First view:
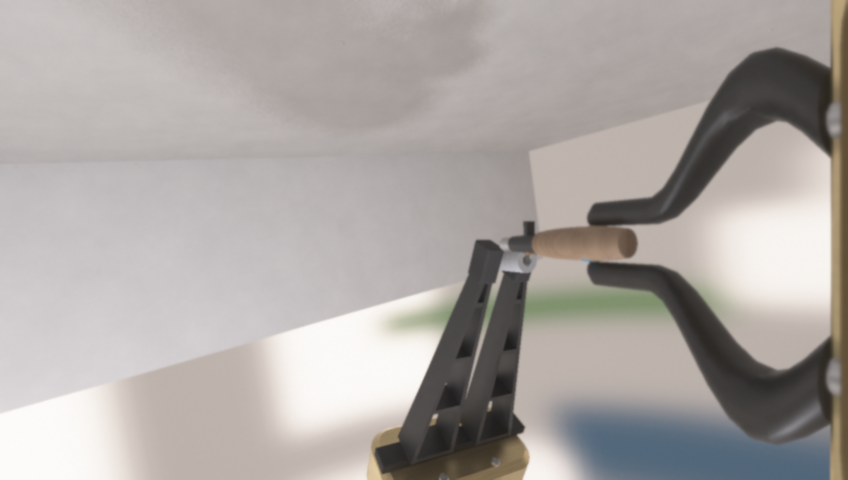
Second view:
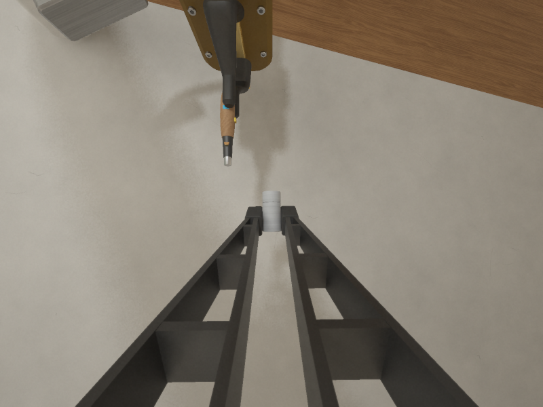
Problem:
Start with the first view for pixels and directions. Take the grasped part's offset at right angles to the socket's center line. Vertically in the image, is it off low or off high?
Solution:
High
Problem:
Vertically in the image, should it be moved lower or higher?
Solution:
Lower
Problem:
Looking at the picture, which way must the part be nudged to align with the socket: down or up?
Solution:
Down
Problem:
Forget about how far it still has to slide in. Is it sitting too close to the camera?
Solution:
Yes
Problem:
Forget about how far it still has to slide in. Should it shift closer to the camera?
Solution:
No
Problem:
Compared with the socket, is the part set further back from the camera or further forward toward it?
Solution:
Further forward
